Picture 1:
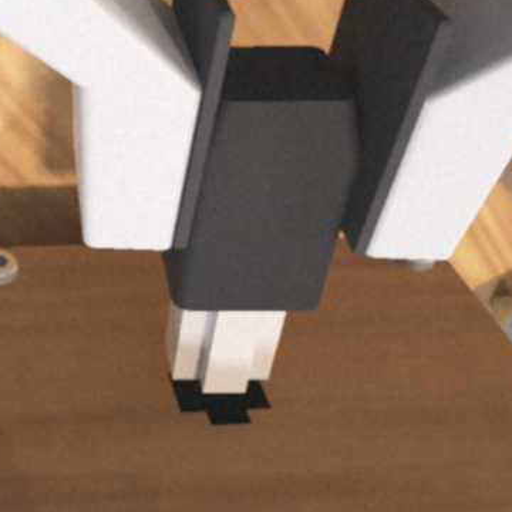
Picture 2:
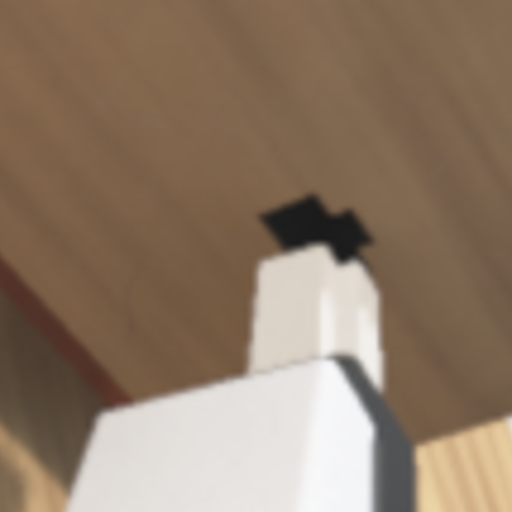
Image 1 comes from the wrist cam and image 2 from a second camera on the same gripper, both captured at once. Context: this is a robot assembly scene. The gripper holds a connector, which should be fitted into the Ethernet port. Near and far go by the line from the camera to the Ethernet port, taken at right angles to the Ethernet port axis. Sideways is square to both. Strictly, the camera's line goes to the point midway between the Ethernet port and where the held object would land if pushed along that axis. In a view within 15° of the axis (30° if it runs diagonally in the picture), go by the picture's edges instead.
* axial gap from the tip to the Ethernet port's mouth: 5.3 mm
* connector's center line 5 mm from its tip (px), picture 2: [314, 331]
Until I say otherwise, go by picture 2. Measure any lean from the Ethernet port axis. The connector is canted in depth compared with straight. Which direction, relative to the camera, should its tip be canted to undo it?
Away from the camera
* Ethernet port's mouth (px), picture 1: [218, 389]
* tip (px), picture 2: [316, 291]
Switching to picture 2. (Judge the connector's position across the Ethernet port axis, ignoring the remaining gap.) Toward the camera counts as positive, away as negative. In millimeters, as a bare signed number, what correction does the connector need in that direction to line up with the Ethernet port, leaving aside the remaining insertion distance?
1.3
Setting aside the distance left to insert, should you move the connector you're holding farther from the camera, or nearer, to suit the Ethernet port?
Nearer
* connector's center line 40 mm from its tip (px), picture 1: [273, 75]
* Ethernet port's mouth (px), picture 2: [315, 244]
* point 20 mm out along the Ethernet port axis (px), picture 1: [251, 273]
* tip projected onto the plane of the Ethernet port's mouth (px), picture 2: [319, 254]
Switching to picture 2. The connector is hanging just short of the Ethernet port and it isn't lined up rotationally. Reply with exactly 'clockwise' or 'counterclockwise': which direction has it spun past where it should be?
clockwise
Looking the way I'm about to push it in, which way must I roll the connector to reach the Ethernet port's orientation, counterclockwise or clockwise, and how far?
Counterclockwise, 6°.
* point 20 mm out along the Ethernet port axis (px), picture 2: [302, 401]
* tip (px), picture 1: [214, 360]
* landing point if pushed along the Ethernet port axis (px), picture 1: [207, 388]
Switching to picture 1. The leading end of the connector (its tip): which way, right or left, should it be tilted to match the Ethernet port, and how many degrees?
Left, 3°
